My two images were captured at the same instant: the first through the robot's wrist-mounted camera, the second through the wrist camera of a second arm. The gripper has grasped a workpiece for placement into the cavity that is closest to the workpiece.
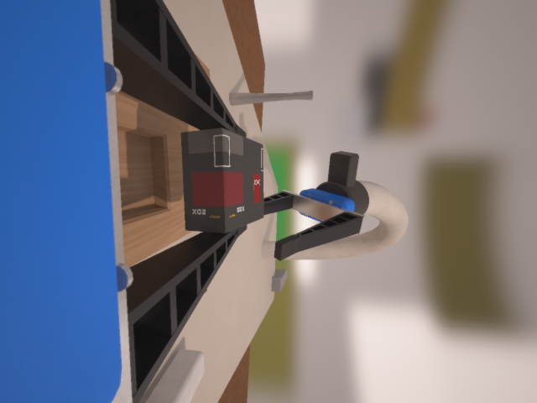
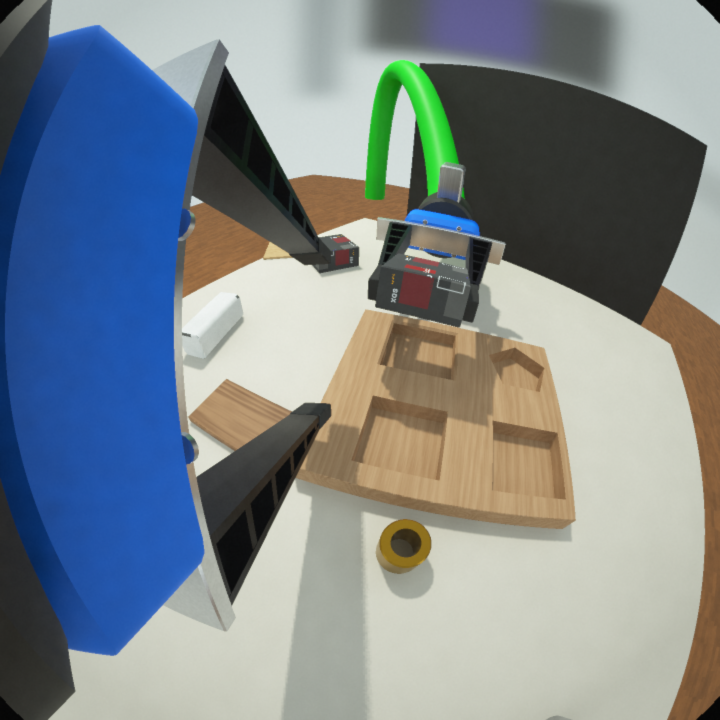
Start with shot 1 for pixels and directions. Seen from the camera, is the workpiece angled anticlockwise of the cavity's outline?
No

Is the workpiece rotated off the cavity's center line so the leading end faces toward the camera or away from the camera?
Away

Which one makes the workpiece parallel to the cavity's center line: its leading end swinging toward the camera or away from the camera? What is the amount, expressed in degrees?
Toward, 13°

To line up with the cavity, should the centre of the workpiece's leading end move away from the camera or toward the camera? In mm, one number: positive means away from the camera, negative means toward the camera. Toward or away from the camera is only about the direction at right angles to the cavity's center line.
-7.6

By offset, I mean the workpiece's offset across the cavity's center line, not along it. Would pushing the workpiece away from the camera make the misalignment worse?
Yes

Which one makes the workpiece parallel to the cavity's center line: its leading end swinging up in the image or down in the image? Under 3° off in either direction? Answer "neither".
neither

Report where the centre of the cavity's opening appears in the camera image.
(143, 173)

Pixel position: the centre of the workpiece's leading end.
(210, 182)

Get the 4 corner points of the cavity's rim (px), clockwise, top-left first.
(103, 120), (165, 136), (169, 208), (113, 224)

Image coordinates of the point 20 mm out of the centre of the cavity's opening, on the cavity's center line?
(171, 173)

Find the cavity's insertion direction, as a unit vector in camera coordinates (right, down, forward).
[-0.99, -0.01, 0.13]

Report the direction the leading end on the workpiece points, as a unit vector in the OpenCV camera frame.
[-0.94, -0.02, 0.35]

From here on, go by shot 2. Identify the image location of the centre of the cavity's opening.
(421, 347)

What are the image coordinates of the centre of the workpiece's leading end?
(421, 304)

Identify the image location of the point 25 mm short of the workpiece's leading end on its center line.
(428, 271)

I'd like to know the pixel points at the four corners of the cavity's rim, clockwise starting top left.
(394, 321), (456, 334), (453, 378), (380, 362)

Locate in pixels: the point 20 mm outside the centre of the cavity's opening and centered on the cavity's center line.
(425, 327)

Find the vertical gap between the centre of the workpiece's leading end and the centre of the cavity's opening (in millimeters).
44.0 mm

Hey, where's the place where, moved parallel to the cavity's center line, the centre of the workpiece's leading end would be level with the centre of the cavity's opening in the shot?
(413, 351)

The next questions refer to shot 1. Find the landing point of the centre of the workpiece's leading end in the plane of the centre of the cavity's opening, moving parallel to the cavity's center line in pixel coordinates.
(151, 182)
